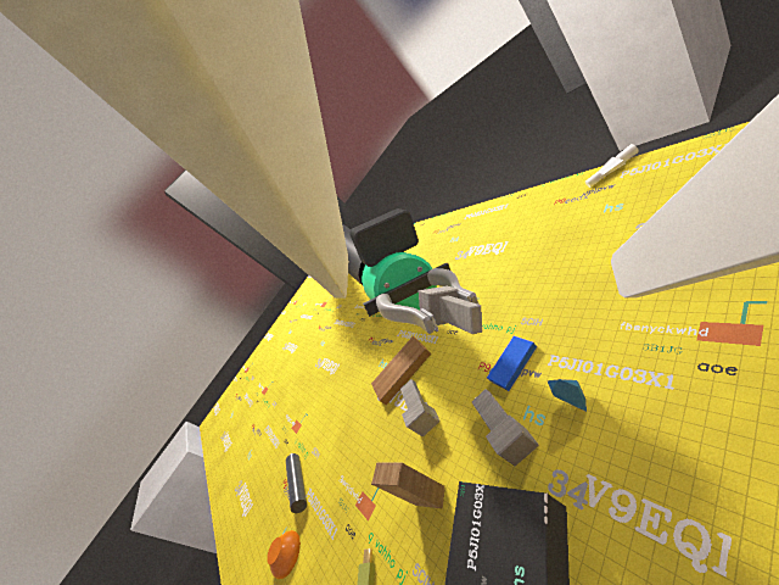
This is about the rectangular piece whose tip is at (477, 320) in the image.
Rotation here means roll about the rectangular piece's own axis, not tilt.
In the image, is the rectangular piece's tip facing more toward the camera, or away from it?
toward

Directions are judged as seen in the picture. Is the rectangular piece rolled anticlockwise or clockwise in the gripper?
clockwise

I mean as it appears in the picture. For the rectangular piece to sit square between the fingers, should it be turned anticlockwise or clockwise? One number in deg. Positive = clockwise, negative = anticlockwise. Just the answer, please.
-18

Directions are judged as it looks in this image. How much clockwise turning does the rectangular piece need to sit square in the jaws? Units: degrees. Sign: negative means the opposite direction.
-18

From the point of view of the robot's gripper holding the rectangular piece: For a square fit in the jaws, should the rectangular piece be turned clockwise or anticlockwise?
clockwise
